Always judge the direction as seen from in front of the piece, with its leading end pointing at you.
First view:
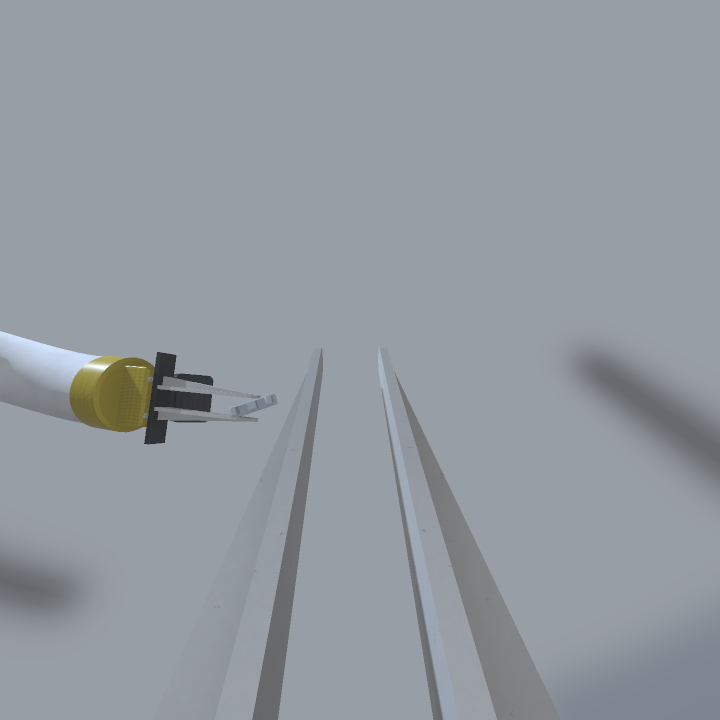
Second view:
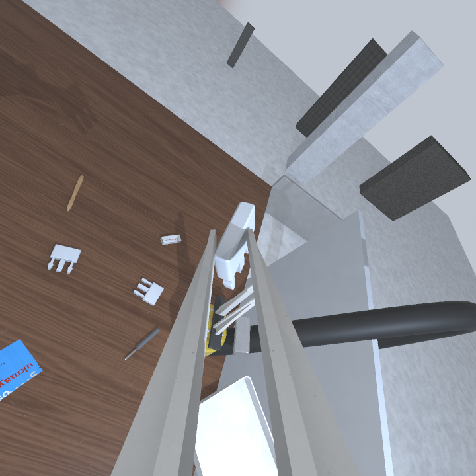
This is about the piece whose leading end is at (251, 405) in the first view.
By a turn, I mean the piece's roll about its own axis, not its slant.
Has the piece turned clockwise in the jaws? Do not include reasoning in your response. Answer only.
no
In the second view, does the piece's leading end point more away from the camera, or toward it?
away
